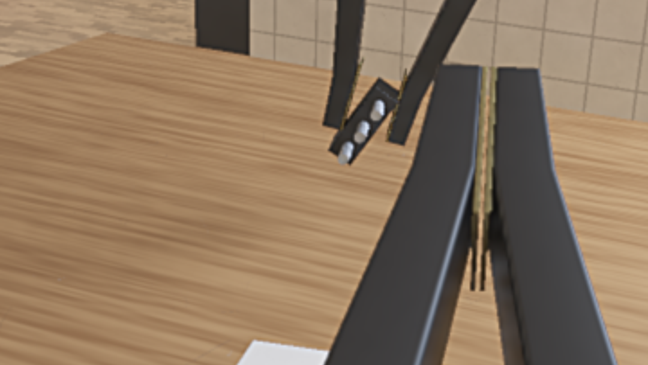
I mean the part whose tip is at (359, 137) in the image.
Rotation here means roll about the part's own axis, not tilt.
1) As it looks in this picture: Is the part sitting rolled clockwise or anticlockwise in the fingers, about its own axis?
clockwise
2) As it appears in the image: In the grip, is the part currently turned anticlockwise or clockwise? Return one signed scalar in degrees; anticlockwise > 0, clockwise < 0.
-21
